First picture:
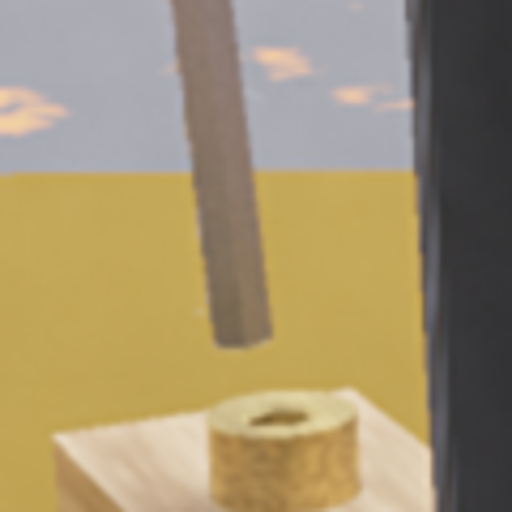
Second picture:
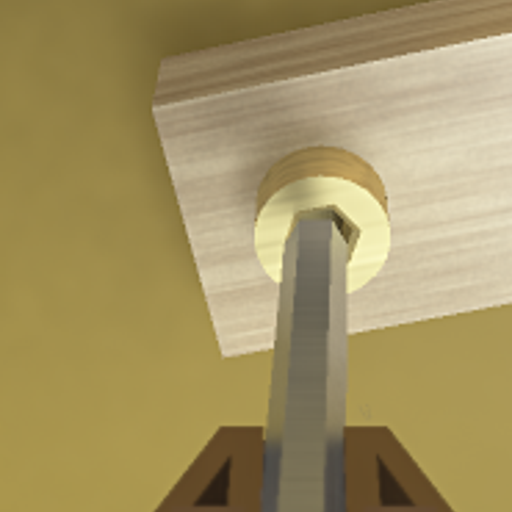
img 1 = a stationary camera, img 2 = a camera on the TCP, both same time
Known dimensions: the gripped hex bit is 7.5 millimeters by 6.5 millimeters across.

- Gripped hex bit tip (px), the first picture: (243, 341)
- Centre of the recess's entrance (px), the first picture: (281, 413)
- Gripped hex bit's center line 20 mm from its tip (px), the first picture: (221, 164)
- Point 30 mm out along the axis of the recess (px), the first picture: (264, 145)
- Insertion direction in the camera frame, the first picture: [0.06, 0.96, 0.27]
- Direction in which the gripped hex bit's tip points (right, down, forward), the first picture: [0.11, 0.95, 0.30]
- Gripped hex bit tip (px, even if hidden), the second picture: (315, 243)
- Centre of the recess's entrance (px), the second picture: (322, 238)
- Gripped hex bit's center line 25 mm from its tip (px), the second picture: (310, 340)
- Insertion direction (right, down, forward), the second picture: [0.00, -0.49, 0.87]
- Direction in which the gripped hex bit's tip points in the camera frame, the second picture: [0.03, -0.44, 0.90]
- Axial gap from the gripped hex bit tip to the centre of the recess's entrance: 8.7 mm
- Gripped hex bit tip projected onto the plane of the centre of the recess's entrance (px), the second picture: (315, 210)
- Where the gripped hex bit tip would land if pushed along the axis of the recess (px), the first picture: (248, 418)

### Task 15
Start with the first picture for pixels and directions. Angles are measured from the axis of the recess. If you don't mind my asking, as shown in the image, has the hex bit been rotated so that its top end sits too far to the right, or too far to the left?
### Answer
Its top end sits 3° too far to the left.

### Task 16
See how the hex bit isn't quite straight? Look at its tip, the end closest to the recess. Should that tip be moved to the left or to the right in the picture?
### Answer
Left

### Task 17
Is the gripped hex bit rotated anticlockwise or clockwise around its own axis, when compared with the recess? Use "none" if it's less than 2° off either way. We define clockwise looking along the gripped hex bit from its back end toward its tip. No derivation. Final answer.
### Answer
Clockwise

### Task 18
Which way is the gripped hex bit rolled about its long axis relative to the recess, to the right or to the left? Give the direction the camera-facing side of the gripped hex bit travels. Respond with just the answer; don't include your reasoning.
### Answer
Left

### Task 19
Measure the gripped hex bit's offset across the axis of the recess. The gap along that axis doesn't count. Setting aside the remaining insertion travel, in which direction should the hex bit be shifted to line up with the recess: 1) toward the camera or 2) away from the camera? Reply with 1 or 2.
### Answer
2

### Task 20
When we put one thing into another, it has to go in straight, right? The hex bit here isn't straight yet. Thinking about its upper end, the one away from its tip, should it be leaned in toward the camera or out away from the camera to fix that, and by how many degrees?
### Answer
Out away from the camera, 2 degrees.

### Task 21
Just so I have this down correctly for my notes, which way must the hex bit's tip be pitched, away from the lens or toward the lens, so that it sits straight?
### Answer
Toward
